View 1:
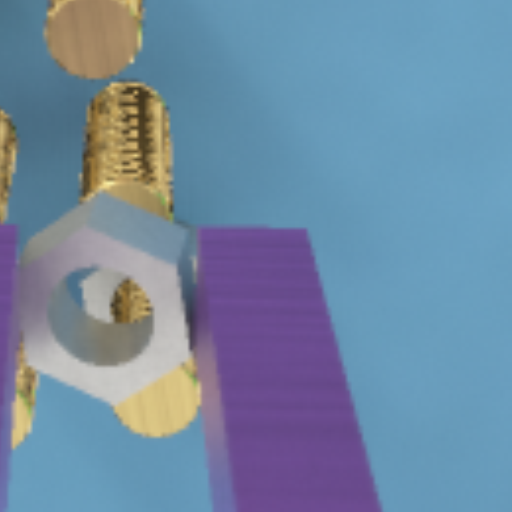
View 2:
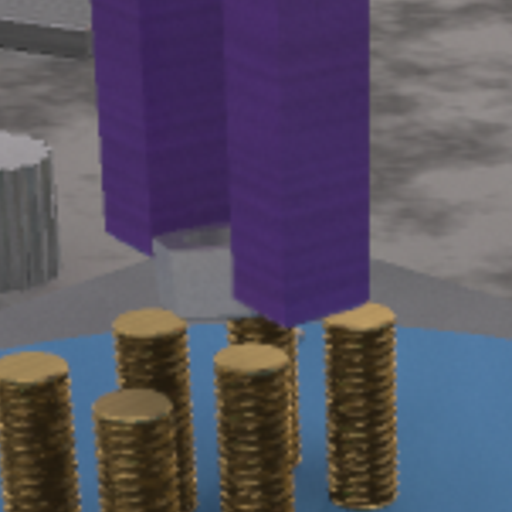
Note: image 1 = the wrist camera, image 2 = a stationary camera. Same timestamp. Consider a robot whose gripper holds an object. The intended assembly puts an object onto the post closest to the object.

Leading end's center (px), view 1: [115, 276]
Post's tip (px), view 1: [125, 223]
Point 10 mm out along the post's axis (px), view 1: [124, 270]
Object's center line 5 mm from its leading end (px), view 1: [106, 299]
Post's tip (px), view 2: [251, 356]
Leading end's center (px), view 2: [230, 304]
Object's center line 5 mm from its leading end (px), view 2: [226, 264]
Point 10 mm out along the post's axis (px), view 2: [247, 281]
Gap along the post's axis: 7.3 mm
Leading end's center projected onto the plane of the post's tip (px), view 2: [233, 358]
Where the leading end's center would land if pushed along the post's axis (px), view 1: [116, 241]
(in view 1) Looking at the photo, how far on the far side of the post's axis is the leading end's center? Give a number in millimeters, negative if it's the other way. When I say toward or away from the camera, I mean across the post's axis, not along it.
2.1
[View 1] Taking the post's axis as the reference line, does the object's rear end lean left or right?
Left
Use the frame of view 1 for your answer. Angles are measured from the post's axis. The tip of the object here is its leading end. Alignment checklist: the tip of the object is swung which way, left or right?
right
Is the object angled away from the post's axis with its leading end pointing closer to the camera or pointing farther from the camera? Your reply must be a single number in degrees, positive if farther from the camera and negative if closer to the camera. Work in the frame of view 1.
2
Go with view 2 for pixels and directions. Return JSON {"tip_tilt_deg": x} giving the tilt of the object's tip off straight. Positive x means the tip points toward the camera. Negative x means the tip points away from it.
{"tip_tilt_deg": 8}
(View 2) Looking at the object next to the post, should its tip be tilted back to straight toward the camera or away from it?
Its tip should be tilted back away from the camera.
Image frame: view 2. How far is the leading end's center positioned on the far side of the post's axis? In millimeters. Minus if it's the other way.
-0.5
